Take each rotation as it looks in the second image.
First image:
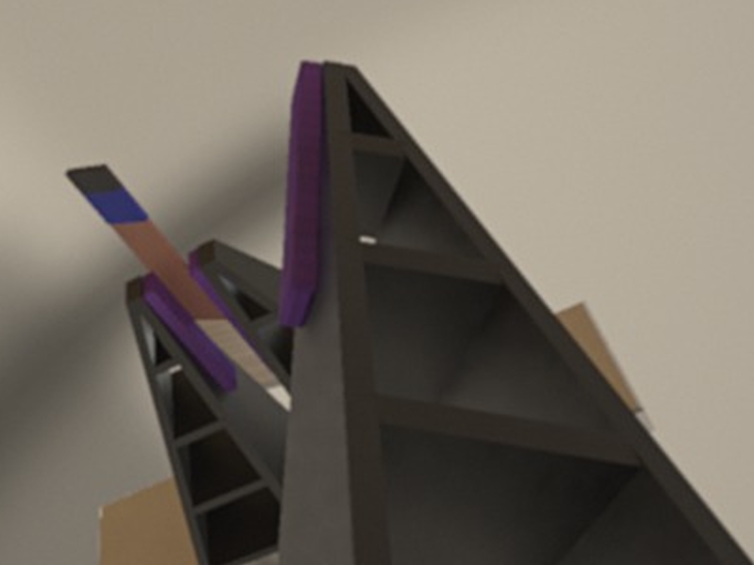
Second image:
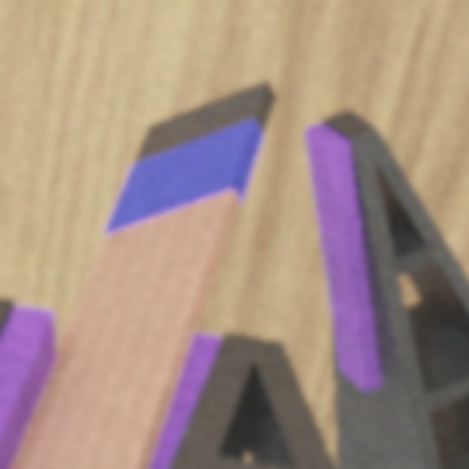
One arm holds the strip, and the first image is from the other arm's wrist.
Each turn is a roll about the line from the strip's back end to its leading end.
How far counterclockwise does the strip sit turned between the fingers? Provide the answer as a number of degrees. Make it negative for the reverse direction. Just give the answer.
31

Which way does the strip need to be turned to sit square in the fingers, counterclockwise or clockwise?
clockwise
